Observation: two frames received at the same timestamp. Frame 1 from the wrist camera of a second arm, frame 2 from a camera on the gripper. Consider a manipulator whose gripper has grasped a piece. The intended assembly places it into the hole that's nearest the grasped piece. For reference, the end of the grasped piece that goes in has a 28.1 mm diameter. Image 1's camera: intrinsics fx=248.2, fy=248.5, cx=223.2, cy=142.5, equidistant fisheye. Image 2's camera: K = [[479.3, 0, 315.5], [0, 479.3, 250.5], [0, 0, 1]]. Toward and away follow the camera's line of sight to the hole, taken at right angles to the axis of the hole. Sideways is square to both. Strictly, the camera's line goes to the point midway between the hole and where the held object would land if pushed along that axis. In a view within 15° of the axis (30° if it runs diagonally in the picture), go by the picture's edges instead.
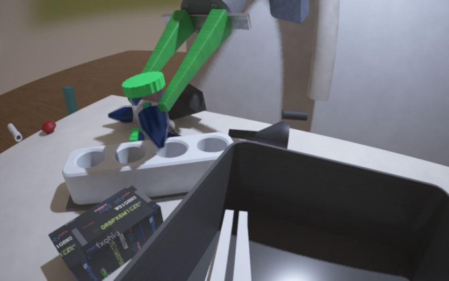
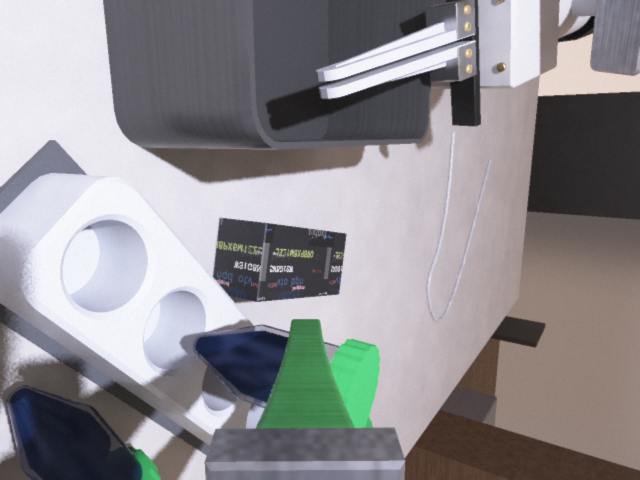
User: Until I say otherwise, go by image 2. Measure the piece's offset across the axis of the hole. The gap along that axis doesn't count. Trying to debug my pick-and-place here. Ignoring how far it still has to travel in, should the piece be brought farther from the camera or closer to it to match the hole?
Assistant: Closer
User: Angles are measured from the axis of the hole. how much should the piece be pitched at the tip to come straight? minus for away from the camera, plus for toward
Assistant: -9°
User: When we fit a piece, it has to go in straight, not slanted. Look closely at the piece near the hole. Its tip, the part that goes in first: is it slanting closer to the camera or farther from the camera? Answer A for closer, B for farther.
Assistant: A
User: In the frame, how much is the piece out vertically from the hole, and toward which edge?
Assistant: 3 mm, toward the bottom edge
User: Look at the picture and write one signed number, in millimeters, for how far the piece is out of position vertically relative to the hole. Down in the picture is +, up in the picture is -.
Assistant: +3 mm
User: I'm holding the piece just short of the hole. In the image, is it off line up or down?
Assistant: down
